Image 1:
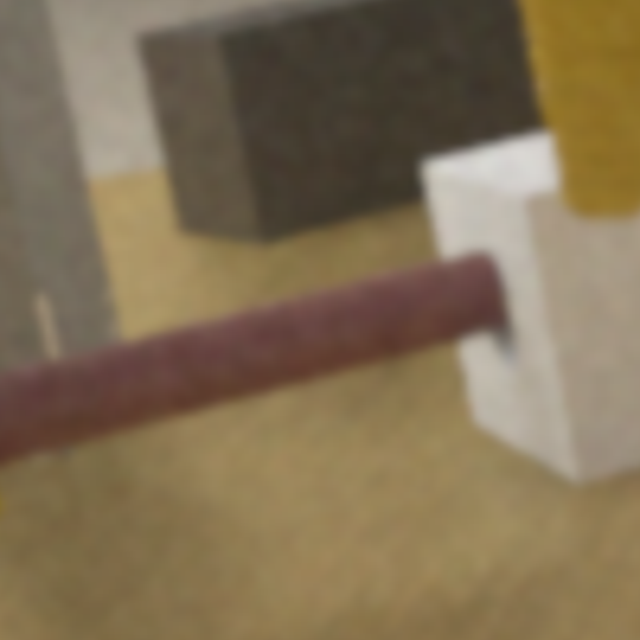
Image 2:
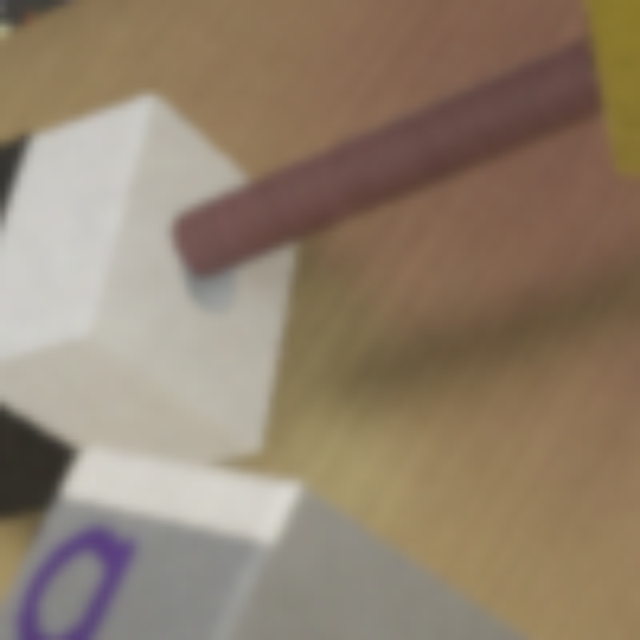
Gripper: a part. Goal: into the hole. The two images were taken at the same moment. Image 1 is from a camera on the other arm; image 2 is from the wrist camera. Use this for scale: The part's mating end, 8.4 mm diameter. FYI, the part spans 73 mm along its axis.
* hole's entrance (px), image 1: (498, 320)
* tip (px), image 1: (491, 289)
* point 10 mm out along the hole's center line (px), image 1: (403, 345)
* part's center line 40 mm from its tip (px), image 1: (98, 394)
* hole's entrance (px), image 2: (209, 273)
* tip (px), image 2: (196, 244)
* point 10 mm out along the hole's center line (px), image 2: (280, 251)
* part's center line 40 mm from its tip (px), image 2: (500, 115)
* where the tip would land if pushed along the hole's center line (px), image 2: (192, 246)
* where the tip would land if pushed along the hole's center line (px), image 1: (496, 288)
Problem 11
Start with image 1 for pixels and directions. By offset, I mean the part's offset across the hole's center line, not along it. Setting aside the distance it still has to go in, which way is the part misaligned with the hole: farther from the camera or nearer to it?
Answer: Nearer
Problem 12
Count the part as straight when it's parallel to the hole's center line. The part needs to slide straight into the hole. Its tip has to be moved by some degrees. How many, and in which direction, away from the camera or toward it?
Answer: 6 degrees, toward the camera.
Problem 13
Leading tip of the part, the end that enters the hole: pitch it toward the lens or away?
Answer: Toward the lens
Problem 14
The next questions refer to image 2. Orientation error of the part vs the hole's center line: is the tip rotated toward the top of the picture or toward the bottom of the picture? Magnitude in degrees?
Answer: down, 5°
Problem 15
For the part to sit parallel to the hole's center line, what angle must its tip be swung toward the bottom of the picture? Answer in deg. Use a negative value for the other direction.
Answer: -5
